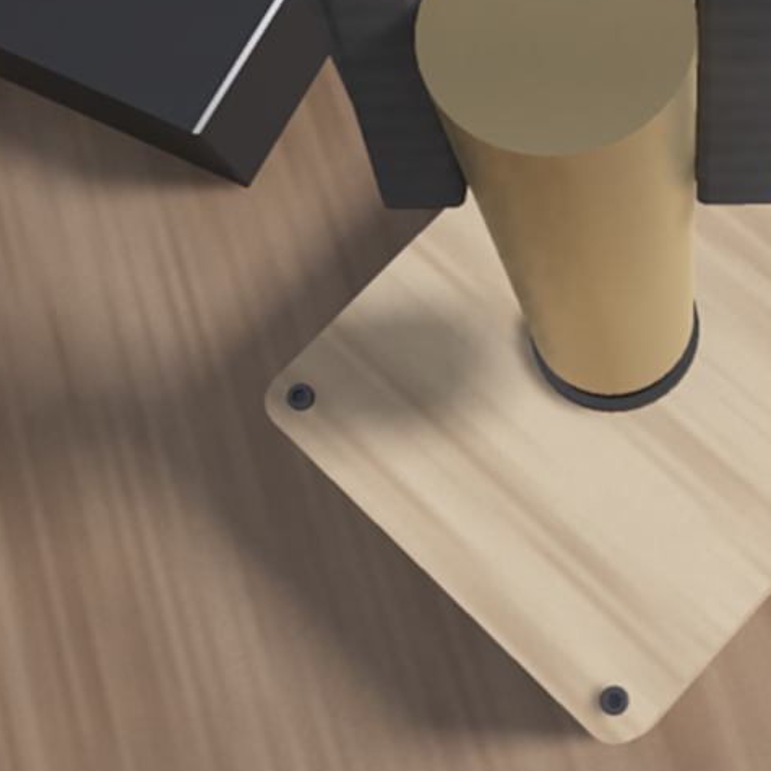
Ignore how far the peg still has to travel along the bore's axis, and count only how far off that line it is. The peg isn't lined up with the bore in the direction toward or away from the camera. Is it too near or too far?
Too near
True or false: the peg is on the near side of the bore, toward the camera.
True
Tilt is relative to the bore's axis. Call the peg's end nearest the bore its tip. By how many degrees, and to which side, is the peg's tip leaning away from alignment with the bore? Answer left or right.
3 degrees, left
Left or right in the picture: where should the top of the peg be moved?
Left
